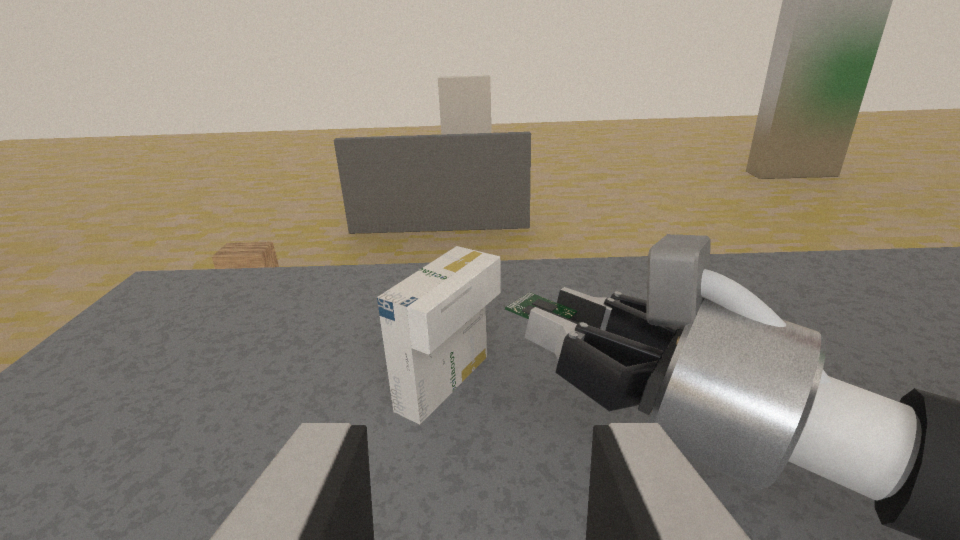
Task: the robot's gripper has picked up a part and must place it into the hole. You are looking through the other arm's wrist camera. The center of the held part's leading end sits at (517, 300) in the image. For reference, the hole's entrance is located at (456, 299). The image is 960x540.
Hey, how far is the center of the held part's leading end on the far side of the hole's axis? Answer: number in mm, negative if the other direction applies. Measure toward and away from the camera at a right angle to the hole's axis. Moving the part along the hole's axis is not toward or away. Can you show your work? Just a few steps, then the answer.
Leading end at (517, 300), hole at (456, 299)
Gap along the axis ≈ 32.8 mm
Pushed straight in, it lands at (474, 287)
Its miss has a component of 13.2 px away from the camera
Scale that way ≈ 0.77 px/mm
Offset = 13.2 / 0.77 = 17.1 mm
Final answer: 17.1
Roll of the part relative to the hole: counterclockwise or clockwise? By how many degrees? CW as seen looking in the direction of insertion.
clockwise, 10°
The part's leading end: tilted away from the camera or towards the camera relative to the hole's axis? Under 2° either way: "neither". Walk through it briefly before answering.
If it were straight, the part would be seen about 66° from end-on
It's seen about 69° from end-on
Its rear end leans 69 - 66 = 3° away from the camera, so its leading end points towards the camera
Final answer: towards
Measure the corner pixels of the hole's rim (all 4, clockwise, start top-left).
(440, 309), (471, 285), (471, 289), (441, 313)
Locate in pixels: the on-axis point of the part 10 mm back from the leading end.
(531, 305)
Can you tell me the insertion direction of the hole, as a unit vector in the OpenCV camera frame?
[-0.85, -0.22, 0.49]
